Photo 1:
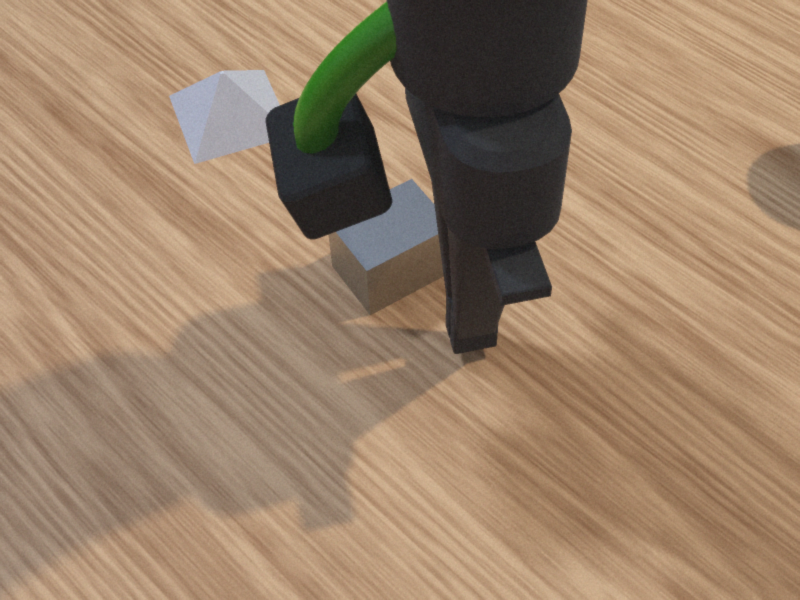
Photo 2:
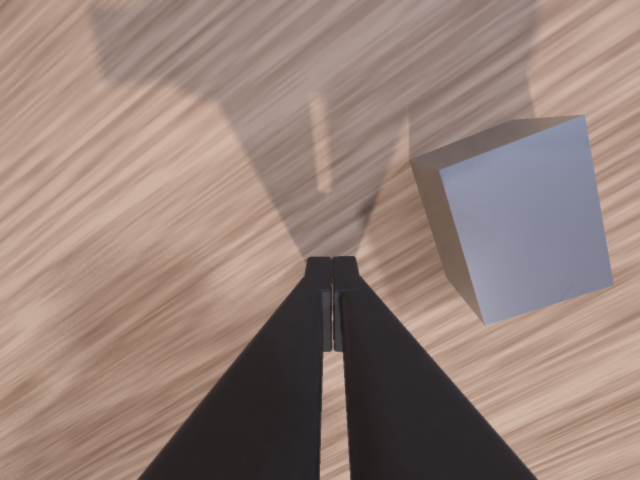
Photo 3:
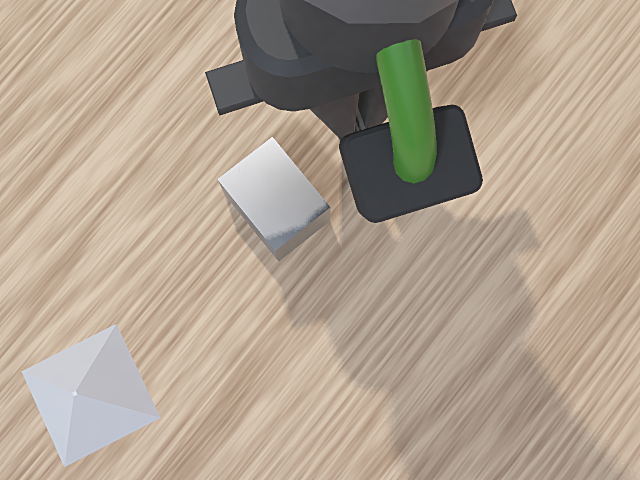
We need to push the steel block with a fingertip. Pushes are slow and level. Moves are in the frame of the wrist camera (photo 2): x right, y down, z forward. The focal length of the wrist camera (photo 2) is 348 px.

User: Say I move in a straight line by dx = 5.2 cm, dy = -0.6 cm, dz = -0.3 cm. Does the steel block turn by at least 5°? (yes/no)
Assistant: yes
